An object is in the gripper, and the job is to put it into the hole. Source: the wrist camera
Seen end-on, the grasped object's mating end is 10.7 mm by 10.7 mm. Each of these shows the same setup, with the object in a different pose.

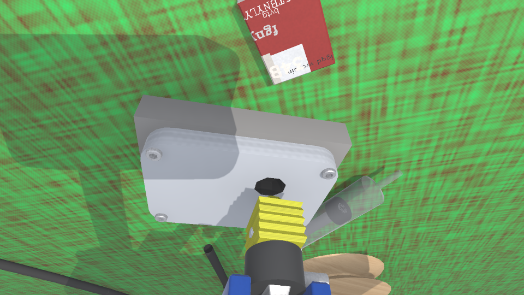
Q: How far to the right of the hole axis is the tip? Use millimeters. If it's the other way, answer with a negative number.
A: 0.4
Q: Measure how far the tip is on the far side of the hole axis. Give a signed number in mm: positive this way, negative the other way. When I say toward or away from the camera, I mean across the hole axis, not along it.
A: 4.1
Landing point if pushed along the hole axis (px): [271, 192]

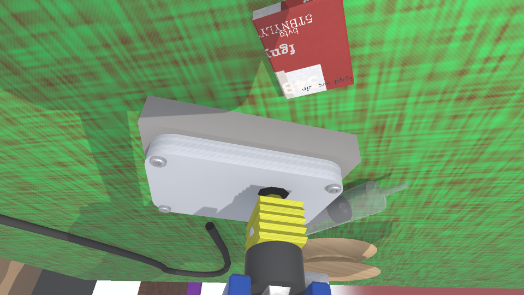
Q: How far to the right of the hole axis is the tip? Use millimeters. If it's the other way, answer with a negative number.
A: -0.2
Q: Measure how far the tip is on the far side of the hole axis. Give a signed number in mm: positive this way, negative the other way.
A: 0.6
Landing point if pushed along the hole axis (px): [272, 194]

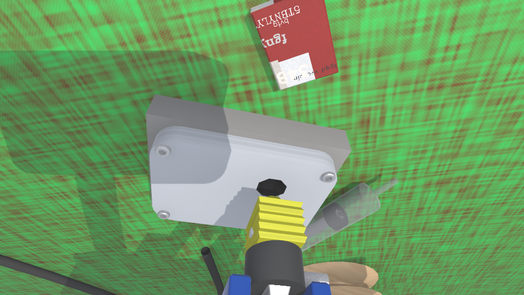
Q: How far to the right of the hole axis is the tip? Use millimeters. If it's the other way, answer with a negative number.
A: 0.0
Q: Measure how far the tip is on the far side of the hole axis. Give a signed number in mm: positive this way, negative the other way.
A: 0.0
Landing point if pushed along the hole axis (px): [271, 188]

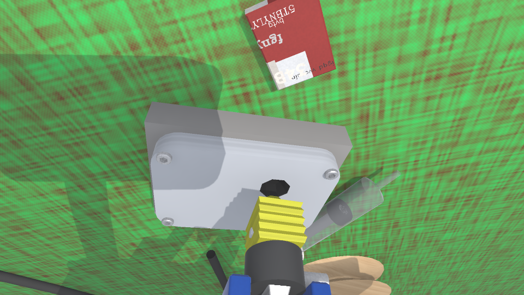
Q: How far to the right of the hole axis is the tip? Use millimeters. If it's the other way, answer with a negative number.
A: -1.9
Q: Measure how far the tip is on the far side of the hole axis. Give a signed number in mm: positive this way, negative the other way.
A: 0.0
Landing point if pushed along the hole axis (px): [270, 189]

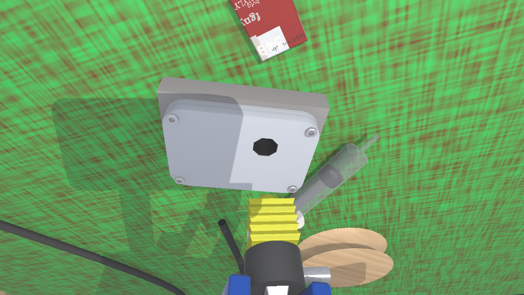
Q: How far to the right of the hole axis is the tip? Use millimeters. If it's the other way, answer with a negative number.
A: 0.6
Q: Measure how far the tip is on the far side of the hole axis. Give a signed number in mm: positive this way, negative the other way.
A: -4.1
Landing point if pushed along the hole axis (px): [266, 141]

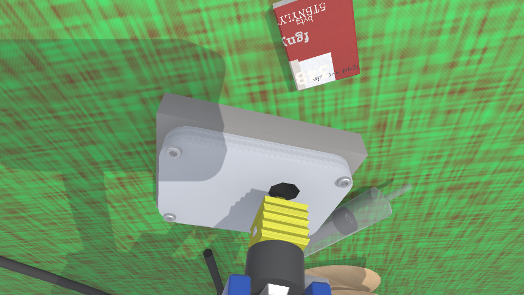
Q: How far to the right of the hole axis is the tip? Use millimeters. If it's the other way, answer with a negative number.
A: -2.7
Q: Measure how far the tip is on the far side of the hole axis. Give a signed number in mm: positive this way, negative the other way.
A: 2.8
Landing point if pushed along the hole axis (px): [277, 196]

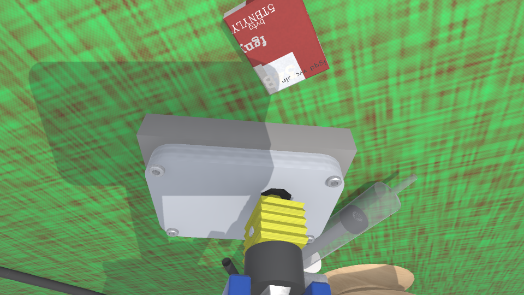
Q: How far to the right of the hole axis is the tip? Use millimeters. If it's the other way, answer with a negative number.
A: -1.4
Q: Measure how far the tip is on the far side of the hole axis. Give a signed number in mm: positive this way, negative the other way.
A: 1.5
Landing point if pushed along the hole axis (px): [272, 200]
